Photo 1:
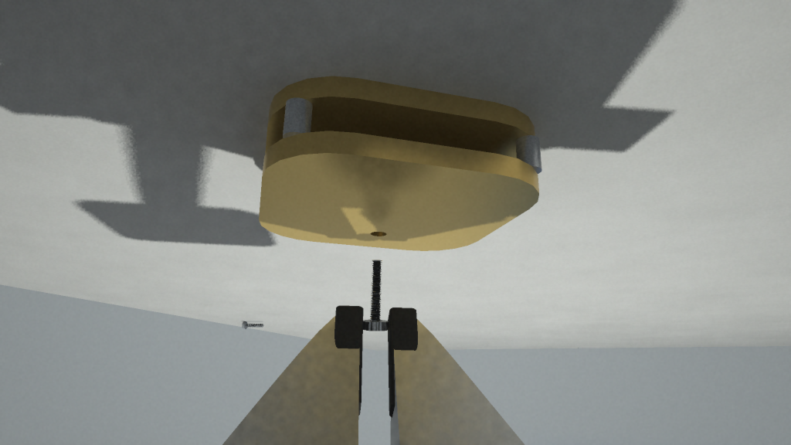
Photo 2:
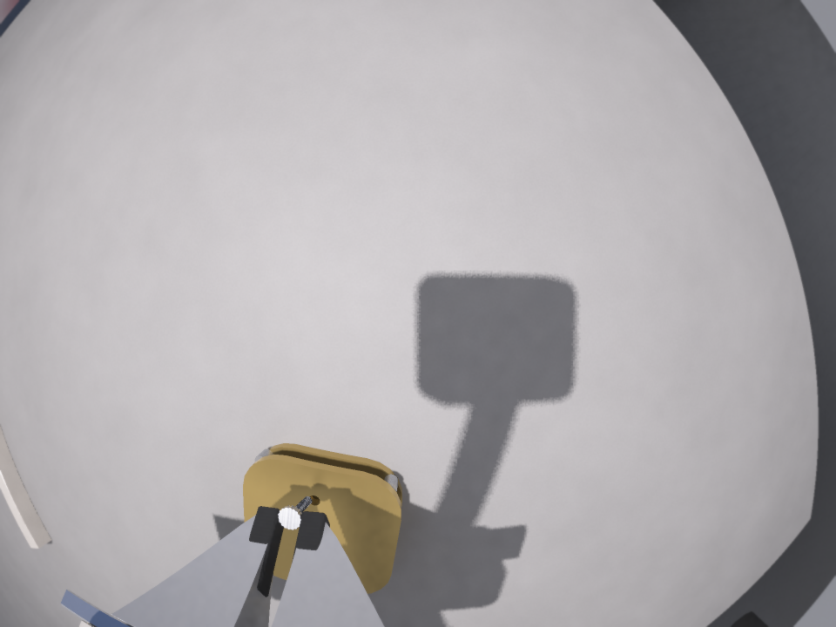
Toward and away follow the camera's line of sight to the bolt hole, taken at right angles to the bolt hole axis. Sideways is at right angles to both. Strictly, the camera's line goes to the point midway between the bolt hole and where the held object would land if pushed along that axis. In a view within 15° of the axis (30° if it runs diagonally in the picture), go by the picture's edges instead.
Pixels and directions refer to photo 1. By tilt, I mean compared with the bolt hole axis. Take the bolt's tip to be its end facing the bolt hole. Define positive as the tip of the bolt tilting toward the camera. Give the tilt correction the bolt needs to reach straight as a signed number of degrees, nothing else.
-13
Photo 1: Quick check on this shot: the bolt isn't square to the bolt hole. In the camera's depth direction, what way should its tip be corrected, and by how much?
Away from the camera, 13°
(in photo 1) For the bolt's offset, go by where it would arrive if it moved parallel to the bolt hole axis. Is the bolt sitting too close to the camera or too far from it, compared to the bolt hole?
Too far
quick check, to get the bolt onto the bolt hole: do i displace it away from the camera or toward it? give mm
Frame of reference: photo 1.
toward the camera, 3.9 mm
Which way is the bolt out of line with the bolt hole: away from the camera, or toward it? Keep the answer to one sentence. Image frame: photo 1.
It is out of line away from the camera.
